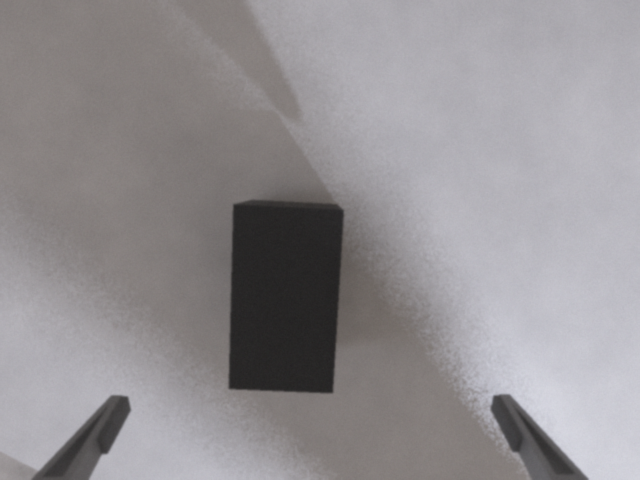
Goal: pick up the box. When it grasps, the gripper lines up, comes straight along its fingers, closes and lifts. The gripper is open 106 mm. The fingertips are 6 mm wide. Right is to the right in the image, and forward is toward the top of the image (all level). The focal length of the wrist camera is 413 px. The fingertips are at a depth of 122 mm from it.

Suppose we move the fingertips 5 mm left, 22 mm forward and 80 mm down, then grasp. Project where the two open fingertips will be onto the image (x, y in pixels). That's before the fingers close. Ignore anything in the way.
(190, 270) and (411, 271)

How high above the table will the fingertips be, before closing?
28 mm

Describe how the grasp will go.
It's held firmly, and lifts cleanly.

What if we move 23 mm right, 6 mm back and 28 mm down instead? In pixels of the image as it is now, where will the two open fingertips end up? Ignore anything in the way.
(229, 375) and (519, 375)

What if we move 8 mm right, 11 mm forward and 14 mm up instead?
(137, 387) and (547, 386)
